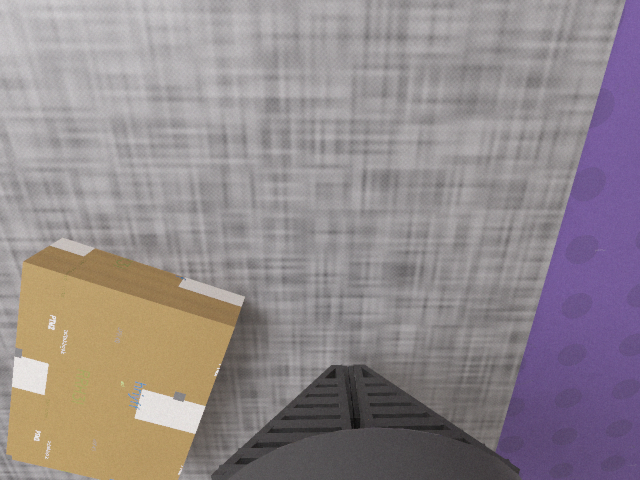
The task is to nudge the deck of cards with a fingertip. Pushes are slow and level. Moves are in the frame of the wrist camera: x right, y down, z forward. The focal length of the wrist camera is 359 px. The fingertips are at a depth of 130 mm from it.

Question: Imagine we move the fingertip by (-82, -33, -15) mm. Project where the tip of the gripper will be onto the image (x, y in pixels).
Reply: (94, 286)

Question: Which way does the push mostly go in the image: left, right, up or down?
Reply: left

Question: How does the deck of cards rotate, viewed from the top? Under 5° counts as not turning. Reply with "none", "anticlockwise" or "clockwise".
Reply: anticlockwise
